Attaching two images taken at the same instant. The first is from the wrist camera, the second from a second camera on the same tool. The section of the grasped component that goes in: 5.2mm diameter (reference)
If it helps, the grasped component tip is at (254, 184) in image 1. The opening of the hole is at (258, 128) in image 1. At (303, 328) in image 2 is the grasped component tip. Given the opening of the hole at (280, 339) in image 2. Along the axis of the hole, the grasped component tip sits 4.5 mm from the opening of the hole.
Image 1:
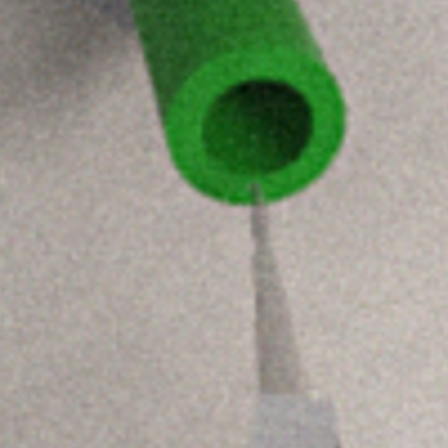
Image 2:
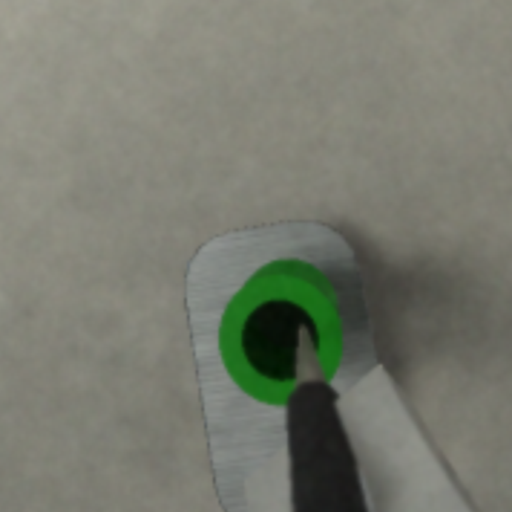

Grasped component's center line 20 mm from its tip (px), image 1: (269, 285)
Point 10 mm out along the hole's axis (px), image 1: (275, 175)
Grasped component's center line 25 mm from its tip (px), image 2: (309, 369)
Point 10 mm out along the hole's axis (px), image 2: (277, 347)
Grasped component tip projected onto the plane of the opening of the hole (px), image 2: (303, 325)
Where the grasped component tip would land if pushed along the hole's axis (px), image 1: (246, 163)
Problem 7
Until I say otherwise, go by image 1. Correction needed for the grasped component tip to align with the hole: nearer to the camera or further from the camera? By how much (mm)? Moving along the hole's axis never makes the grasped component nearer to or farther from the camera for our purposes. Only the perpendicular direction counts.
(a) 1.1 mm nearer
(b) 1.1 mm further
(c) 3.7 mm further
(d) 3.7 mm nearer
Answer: d
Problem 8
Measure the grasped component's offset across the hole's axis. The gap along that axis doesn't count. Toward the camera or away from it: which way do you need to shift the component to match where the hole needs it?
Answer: Toward
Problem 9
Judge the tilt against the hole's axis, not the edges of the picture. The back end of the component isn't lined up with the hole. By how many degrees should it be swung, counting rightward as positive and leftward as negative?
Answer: +5°
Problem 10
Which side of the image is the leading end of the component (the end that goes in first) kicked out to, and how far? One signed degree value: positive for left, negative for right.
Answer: -5°
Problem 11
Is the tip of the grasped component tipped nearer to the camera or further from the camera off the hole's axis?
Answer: Further
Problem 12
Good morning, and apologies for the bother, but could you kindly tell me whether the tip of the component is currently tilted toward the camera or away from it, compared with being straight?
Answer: Away
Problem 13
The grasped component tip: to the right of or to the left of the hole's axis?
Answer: Left
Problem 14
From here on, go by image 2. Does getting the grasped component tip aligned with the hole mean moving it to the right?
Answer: No
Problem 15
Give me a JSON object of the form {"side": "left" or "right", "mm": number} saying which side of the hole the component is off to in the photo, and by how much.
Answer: {"side": "right", "mm": 3.9}
